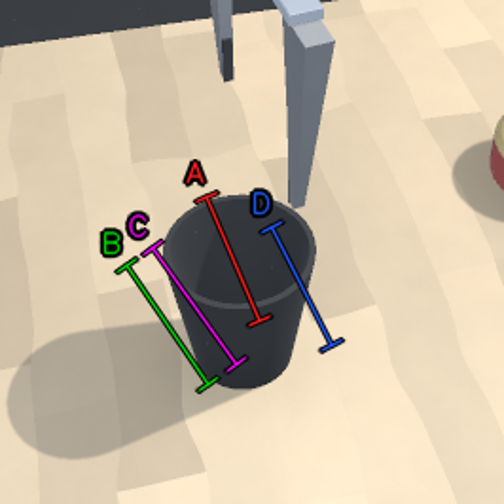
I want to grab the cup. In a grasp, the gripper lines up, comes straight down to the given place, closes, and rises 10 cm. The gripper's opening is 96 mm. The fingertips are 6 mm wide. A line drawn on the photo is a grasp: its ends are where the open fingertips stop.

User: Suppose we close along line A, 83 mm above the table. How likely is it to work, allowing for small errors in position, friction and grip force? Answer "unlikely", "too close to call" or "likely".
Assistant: likely
